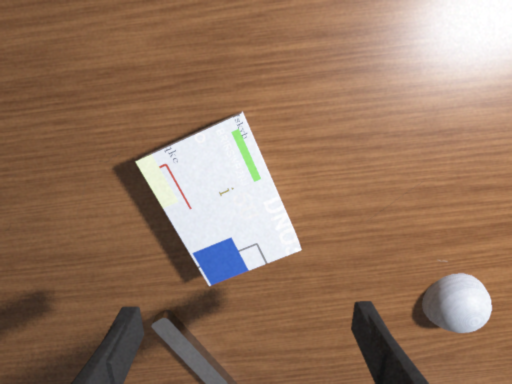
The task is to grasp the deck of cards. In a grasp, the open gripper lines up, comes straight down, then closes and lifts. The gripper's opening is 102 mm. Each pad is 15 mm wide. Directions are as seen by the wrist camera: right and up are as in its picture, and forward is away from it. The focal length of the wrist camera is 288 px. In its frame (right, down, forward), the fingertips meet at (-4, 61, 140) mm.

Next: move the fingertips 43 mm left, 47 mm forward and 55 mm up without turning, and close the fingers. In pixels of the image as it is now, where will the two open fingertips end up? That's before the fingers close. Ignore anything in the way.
(104, 202) and (262, 200)

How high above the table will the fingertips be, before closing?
7 mm

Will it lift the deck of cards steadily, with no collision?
No

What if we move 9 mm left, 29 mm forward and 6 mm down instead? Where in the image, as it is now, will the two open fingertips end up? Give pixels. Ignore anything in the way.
(146, 308) and (320, 304)

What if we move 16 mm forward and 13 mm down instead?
(154, 331) and (342, 327)

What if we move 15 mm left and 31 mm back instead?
(68, 358) and (339, 350)

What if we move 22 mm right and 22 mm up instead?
(188, 274) and (397, 270)

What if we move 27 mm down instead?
(142, 376) and (352, 369)

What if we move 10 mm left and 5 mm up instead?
(120, 310) and (330, 305)

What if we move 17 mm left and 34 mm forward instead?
(136, 295) and (305, 291)
